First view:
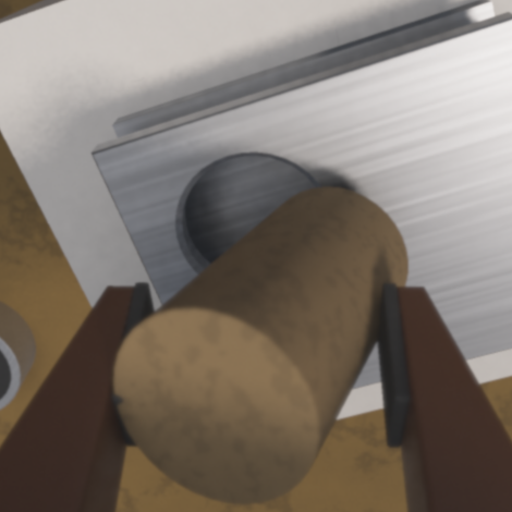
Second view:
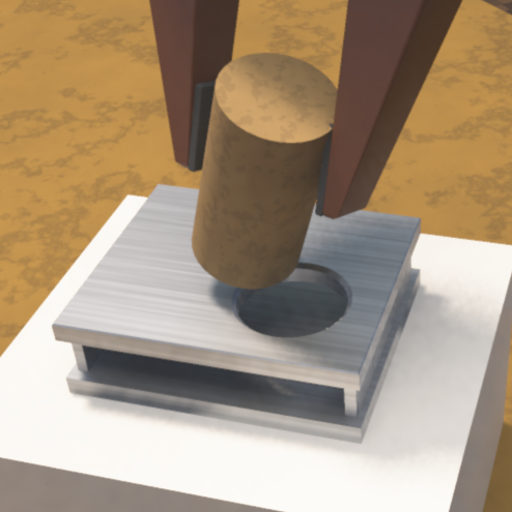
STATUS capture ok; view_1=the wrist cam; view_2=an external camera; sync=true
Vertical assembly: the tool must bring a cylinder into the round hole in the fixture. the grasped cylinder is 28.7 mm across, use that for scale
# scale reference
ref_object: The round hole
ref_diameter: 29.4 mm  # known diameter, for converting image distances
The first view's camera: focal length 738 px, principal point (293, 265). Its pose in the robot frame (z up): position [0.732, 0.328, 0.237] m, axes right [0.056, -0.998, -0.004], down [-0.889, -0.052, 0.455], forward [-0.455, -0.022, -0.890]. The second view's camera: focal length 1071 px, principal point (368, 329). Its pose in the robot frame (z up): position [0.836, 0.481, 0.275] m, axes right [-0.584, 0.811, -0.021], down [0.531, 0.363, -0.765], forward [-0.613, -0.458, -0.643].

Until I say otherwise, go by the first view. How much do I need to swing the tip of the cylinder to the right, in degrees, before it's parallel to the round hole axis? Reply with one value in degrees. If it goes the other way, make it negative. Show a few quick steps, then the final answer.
Tip at (333, 260)
50 mm back along its center line: (221, 399)
If it were straight, that would be at (350, 434)
The difference has a component of 130.0 px to the left
At about 7.72 px/mm, that's 130.0 / 7.72 = 16.8 mm
Its back end leans asin(16.8 / 50) = 20° that way, so its tip points to the right
Answer: -20
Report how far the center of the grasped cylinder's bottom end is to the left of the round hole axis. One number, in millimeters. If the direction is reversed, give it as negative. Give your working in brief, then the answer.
Tip at (333, 260), round hole at (254, 228)
Gap along the axis ≈ 10.1 mm
Pushed straight in, it lands at (331, 237)
Its miss has a component of 76.7 px to the right
Scale that way ≈ 4.99 px/mm
Offset = 76.7 / 4.99 = 15.4 mm
Answer: -15.4
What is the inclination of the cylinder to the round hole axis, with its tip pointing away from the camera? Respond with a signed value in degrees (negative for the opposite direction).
4
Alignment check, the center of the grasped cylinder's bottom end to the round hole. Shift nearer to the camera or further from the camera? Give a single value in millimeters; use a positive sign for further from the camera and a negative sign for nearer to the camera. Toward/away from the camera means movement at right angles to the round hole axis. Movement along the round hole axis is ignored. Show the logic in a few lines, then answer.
The first view: tip at (333, 260), round hole at (254, 228)
The second view: tip at (246, 245), round hole at (291, 298)
Let g be the gap along the axis, d the offset away from the first view's camera, and s the offset to the right in the first view
s ≈ 15.4 mm
In the first view it looks 4.1 mm out along the axis: 0.41 g + 0.9 d - 0.11 s = 4.1
In the second view it looks 14.8 mm out along the axis: 0.79 g + 0.48 d + 0.39 s = 14.8
Solving: g = 10.0 mm, d = 1.9 mm
Answer: -1.9
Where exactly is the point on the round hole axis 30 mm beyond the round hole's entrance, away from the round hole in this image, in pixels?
(245, 303)
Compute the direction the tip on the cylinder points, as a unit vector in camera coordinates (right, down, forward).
[0.34, -0.37, 0.86]
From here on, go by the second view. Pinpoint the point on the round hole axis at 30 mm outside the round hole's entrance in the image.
(283, 201)
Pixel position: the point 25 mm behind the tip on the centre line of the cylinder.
(260, 180)
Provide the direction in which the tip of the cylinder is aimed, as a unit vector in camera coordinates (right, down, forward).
[-0.23, 0.57, 0.79]
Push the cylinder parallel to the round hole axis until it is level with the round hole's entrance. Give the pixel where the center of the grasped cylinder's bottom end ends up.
(249, 276)
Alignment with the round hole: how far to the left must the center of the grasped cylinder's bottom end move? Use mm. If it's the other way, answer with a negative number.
-10.5
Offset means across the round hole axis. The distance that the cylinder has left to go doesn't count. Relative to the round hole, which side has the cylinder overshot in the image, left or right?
Left
